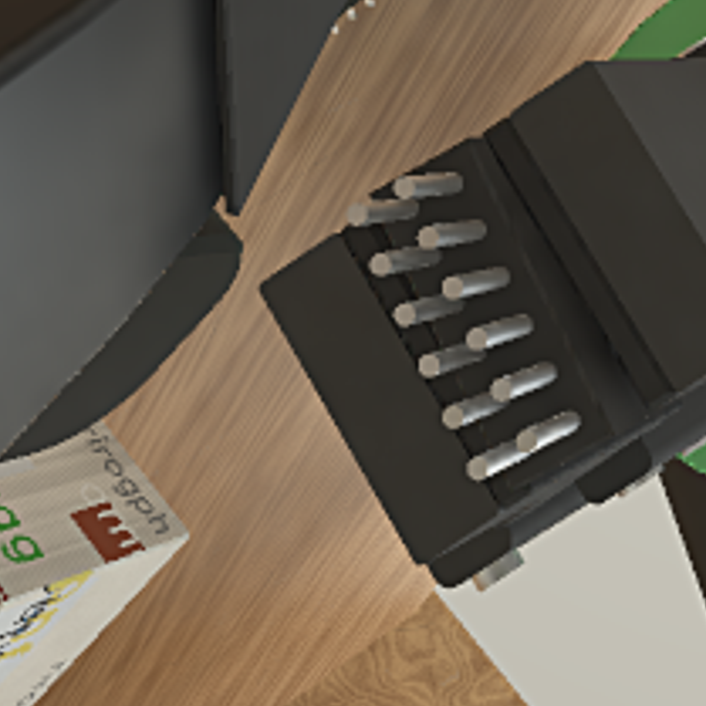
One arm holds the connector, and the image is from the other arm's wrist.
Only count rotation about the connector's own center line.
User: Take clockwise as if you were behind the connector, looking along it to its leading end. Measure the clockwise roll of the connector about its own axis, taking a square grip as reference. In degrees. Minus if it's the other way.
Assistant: -5
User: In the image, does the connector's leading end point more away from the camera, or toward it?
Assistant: Toward
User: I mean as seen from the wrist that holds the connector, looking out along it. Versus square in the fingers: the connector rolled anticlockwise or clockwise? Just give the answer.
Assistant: Anticlockwise
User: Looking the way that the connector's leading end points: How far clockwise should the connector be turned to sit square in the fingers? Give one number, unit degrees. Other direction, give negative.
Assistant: 5
